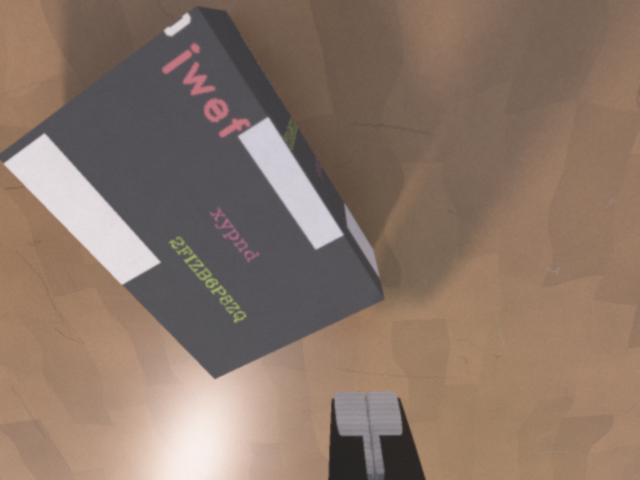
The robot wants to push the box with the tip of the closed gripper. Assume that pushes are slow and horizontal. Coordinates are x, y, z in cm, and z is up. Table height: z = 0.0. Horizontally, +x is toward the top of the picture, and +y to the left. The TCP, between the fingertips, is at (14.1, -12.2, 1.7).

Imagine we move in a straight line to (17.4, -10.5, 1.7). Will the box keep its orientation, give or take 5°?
Yes.

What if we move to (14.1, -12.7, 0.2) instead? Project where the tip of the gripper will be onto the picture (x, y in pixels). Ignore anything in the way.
(375, 364)

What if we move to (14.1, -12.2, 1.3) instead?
(363, 393)
